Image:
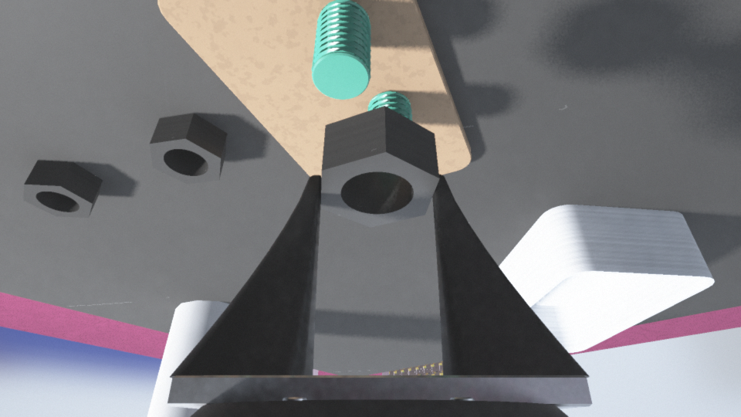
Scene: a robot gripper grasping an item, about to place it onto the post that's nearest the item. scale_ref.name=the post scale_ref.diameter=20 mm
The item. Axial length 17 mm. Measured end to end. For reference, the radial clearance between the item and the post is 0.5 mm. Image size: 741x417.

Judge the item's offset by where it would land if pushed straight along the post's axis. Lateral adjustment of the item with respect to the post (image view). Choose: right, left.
Left
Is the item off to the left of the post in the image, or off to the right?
It's off to the right.
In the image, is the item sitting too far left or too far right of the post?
Right
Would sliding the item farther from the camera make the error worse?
Yes
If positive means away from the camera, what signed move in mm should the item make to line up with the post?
-5.7 mm
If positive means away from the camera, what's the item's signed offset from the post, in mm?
+5.7 mm
